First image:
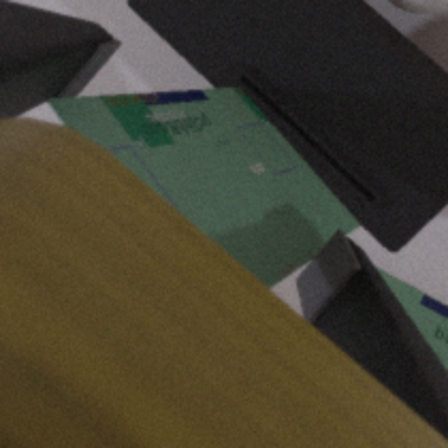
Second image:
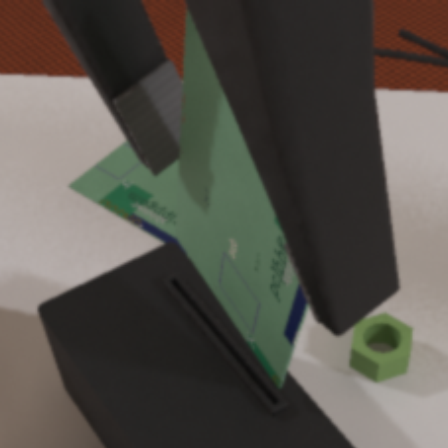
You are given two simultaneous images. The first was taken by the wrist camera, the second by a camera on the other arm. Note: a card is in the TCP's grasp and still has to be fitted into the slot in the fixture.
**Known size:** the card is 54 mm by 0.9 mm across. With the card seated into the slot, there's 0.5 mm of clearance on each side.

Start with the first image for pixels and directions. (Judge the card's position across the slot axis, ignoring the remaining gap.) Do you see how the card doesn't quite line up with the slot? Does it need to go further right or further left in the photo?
It needs to go further right.

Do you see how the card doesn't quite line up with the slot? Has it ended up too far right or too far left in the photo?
It's ended up too far left.

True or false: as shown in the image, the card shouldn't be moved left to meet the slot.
True

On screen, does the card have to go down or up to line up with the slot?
Up

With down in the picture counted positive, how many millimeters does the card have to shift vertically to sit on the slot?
-3 mm

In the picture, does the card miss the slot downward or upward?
It misses downward in the picture.

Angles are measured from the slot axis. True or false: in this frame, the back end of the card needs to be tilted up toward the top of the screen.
False

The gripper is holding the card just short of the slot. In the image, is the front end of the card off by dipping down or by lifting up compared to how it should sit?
down

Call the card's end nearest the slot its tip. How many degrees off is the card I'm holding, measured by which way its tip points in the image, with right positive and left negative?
11°

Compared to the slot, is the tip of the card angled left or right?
Right.

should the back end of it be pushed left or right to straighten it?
right
